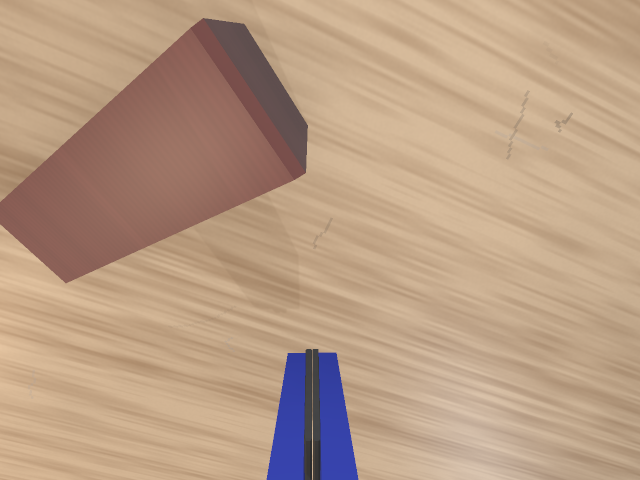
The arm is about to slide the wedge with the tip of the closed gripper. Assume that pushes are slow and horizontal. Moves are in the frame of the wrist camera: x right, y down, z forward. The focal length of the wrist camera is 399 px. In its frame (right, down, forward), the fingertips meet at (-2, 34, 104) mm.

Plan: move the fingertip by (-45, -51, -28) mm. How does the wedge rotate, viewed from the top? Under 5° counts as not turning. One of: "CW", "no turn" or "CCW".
CW
